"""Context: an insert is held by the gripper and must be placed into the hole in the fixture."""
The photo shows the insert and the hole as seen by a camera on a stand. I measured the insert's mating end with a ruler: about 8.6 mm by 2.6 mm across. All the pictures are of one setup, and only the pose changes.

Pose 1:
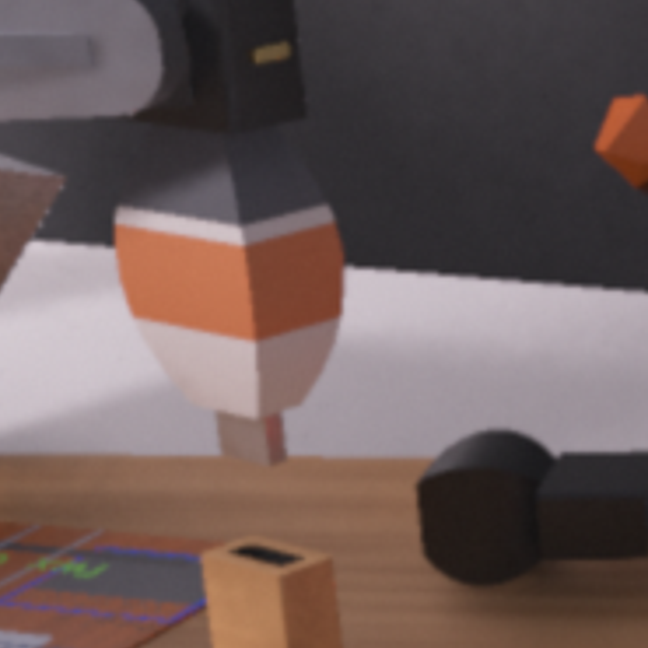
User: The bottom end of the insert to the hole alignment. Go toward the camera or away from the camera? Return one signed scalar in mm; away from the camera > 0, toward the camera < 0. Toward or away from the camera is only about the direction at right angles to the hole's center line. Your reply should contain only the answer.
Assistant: 0
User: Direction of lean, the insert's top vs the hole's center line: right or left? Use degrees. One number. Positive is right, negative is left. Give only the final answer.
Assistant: 0
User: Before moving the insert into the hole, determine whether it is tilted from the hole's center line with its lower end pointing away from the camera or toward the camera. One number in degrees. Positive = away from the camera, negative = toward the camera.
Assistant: 0
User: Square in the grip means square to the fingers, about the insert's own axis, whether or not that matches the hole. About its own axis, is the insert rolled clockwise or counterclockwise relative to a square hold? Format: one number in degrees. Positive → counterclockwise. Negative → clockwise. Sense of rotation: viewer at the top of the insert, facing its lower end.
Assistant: -20
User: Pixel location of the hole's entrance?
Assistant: (266, 555)

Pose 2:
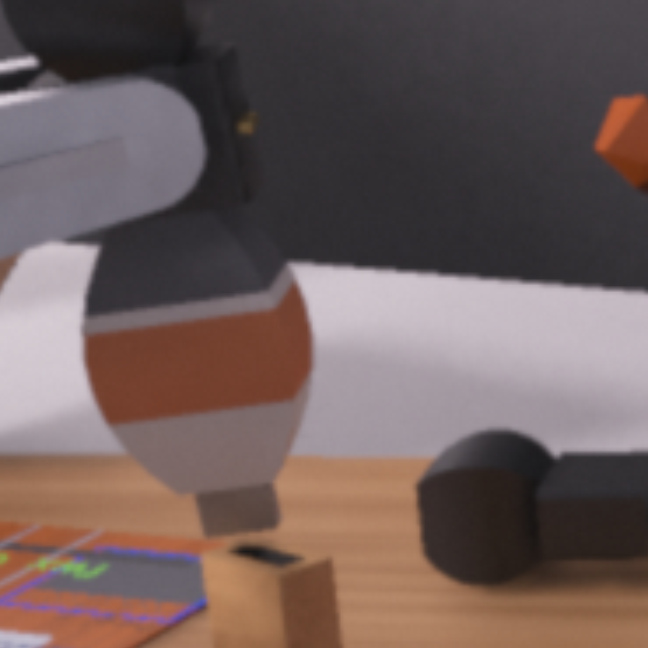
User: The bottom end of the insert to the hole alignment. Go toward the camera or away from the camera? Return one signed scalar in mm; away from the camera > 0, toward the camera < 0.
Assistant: -5
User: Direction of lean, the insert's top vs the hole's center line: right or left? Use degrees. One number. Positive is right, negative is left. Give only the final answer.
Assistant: -6
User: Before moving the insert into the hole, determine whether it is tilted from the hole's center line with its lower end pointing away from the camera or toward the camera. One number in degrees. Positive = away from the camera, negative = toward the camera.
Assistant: 0
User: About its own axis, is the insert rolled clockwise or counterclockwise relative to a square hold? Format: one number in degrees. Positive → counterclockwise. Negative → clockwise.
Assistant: -27
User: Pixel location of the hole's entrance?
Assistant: (266, 555)

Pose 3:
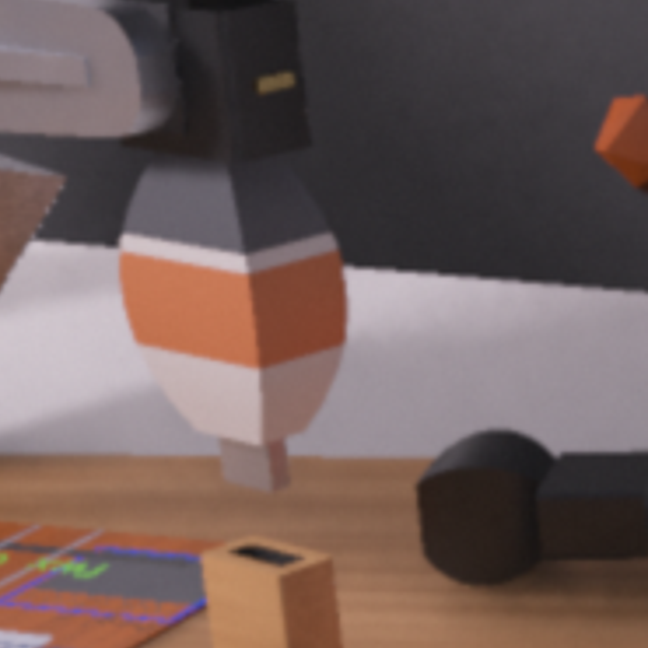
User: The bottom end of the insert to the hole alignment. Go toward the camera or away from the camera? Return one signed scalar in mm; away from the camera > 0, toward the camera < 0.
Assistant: 0
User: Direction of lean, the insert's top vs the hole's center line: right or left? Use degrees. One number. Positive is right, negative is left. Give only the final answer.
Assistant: 0
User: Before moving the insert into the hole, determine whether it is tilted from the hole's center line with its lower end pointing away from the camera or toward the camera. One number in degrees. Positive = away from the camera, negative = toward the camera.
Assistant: 0
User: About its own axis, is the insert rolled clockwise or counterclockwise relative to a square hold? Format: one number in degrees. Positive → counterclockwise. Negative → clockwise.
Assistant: 0
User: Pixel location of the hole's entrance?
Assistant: (266, 555)

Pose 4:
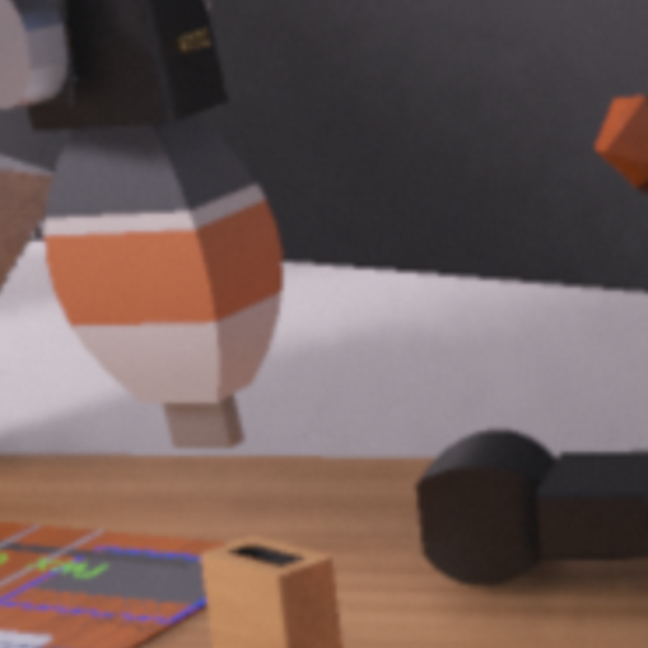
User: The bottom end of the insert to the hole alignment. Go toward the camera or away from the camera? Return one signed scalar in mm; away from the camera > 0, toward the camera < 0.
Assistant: -11
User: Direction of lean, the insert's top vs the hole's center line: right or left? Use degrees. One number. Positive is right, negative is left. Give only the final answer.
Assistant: -6
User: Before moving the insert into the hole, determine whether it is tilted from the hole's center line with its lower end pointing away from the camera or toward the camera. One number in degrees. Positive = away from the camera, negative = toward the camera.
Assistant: -2
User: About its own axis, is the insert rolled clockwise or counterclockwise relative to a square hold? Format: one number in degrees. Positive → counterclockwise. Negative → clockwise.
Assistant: 13
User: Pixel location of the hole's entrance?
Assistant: (266, 555)

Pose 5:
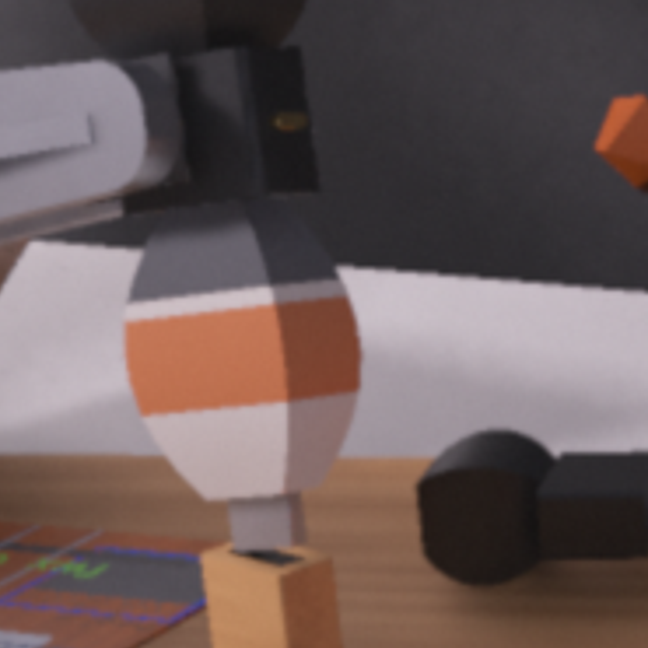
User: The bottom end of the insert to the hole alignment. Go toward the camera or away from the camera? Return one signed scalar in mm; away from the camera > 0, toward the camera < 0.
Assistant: 5
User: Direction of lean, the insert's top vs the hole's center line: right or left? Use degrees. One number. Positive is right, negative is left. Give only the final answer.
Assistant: -1
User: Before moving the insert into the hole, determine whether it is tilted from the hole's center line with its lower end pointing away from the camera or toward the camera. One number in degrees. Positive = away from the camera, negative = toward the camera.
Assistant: -14
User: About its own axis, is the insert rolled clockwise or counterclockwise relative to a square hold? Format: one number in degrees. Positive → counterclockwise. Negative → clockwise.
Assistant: 6
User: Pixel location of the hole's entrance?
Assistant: (266, 555)

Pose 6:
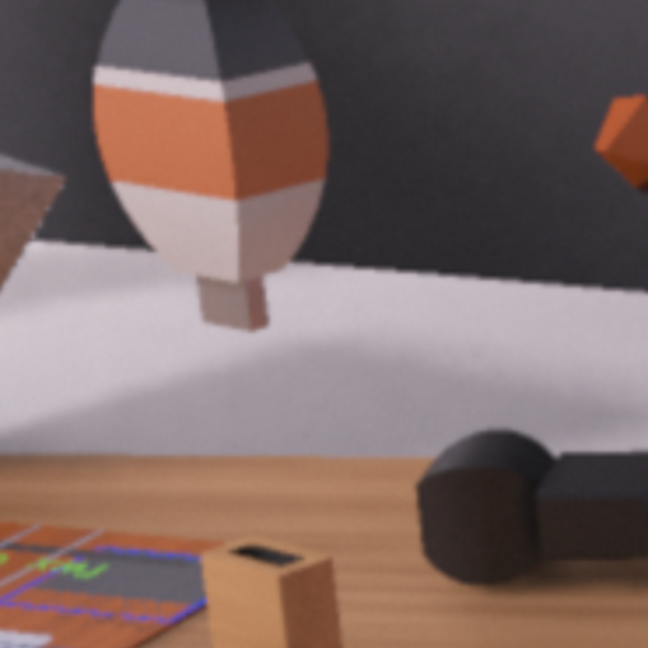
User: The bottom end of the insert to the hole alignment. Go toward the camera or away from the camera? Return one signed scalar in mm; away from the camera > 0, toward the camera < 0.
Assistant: 0
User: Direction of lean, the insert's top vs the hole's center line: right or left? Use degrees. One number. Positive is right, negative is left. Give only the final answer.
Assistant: 0
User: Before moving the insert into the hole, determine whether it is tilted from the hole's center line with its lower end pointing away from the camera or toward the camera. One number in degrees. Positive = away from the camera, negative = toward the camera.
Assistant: 0
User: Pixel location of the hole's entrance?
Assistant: (266, 555)

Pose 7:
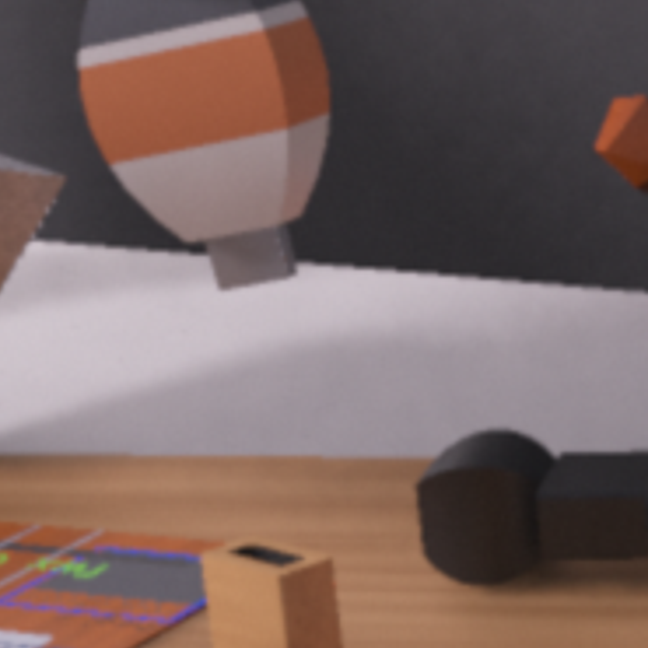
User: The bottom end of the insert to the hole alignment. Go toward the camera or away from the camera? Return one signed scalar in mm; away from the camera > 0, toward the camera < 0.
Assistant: -2
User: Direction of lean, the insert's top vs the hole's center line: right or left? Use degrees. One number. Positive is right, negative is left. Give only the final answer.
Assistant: -8
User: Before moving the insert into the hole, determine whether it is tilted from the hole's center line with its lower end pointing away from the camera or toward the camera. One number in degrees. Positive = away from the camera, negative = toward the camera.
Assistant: -7
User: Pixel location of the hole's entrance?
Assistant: (266, 555)

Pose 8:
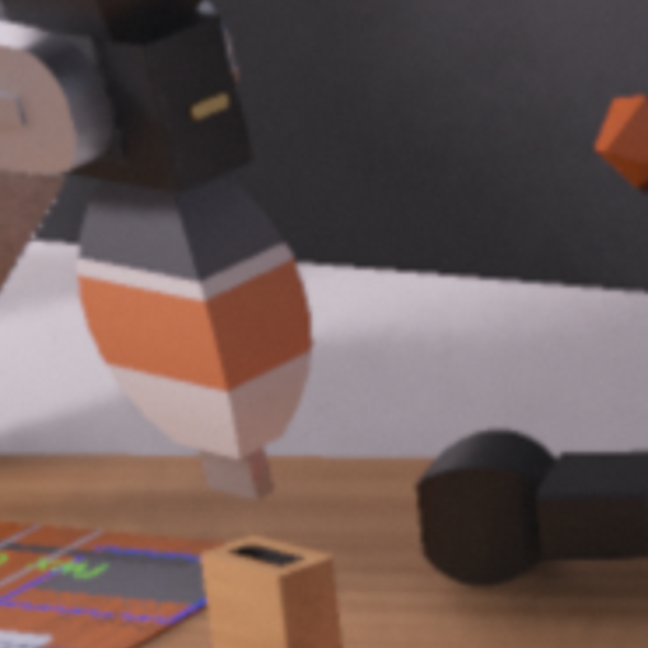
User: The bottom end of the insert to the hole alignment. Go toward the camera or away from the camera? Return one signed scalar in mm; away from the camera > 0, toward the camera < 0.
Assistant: 0
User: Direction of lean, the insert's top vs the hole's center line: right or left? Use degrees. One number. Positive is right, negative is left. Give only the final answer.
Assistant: -7
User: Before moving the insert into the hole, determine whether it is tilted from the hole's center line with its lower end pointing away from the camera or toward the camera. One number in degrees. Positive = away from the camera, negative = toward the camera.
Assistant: 6
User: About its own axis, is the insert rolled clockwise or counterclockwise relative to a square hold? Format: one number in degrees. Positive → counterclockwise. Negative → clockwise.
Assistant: 0
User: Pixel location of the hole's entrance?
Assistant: (266, 555)
